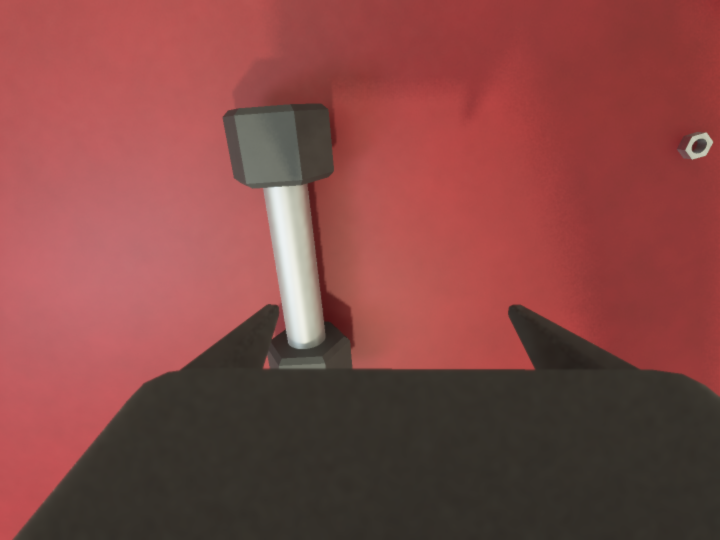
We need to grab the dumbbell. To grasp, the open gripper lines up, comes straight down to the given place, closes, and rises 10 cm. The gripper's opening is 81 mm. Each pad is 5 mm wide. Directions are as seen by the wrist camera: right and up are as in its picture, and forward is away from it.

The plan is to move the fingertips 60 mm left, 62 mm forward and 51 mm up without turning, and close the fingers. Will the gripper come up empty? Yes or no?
Yes

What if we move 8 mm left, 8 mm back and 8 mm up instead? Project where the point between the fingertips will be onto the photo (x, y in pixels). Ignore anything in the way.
[371, 288]

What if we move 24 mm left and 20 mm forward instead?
[329, 305]

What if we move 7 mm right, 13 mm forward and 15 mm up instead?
[408, 268]

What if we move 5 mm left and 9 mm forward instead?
[379, 307]
